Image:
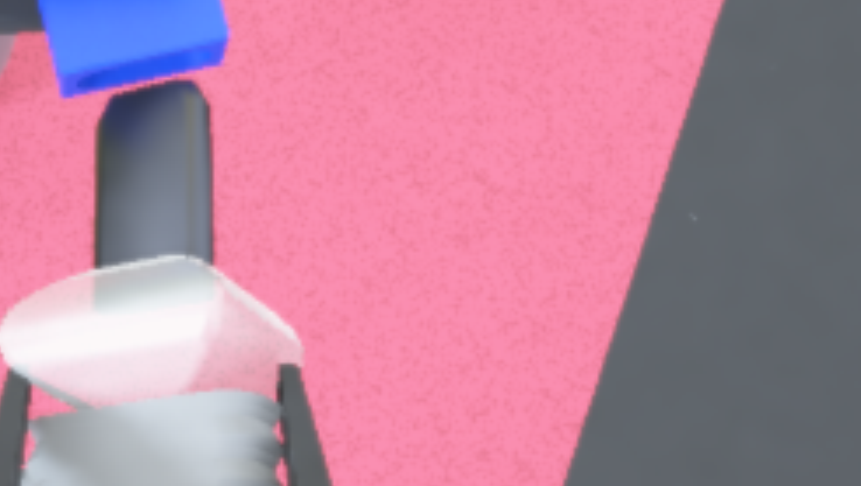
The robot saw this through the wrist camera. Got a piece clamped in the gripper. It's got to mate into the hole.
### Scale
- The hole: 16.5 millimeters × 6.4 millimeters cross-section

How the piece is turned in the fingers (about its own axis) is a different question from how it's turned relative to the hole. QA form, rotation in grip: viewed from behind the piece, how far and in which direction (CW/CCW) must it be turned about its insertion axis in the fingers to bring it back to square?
27° CW
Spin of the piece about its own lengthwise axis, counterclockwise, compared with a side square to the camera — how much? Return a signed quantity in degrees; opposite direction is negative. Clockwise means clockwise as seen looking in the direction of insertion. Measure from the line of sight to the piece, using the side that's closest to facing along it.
27
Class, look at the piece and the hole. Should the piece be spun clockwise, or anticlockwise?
clockwise
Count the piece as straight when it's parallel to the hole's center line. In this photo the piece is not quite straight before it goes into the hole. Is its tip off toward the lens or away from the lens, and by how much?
Away from the lens, 13°
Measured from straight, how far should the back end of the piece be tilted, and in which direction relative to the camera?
13°, away from the camera
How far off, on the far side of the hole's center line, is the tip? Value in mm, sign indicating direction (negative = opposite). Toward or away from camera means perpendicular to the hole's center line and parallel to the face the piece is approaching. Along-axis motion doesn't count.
2.0
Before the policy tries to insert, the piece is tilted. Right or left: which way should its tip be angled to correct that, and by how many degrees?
Left, 12 degrees
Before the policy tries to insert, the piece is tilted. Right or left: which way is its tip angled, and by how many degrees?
Right, 12 degrees
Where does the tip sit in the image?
[153, 92]
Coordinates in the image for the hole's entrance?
[144, 70]
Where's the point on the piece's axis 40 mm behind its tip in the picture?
[152, 421]
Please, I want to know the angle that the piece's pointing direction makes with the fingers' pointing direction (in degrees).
38°
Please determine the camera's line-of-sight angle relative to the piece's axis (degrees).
62°
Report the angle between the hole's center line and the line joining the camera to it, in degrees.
73°
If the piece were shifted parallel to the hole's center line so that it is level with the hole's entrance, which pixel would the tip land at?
[148, 74]
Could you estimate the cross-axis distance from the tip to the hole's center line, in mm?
2.0 mm
